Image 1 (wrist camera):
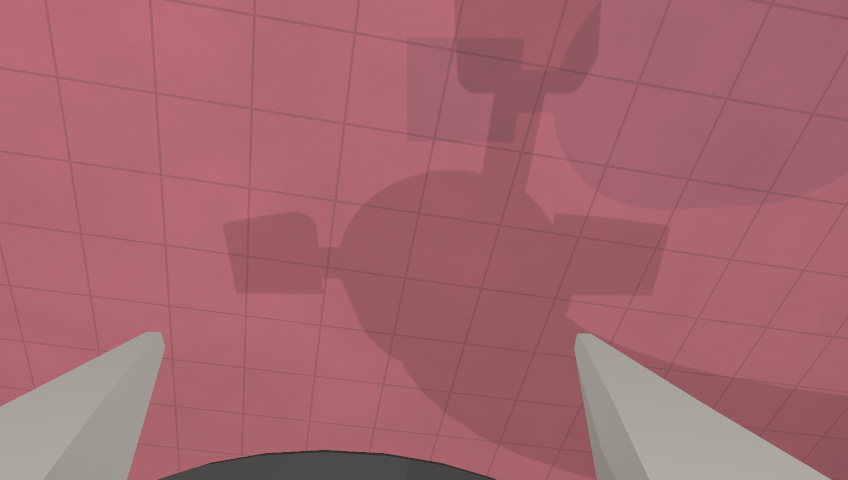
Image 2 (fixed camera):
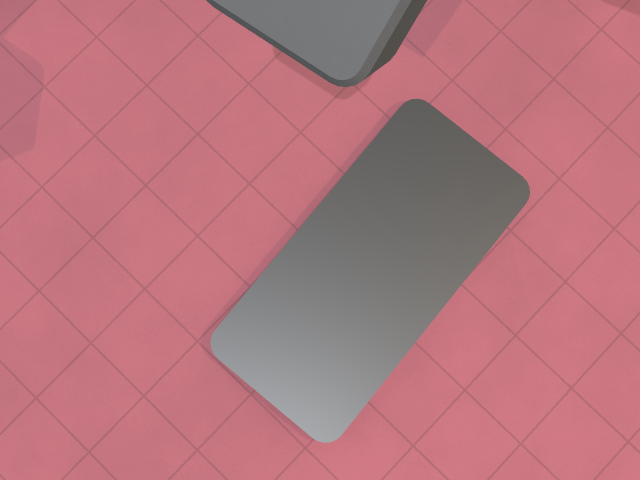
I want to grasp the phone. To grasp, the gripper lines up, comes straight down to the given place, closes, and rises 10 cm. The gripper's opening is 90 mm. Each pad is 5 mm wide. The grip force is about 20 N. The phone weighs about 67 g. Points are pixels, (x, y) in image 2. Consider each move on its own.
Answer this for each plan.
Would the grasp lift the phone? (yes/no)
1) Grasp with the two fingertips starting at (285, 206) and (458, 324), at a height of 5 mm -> yes
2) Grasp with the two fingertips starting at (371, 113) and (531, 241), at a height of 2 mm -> yes
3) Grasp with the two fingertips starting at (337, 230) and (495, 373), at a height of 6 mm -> no
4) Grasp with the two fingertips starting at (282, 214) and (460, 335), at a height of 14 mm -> no
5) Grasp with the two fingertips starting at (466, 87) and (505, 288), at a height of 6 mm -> no
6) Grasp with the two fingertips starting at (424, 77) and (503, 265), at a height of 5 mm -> no
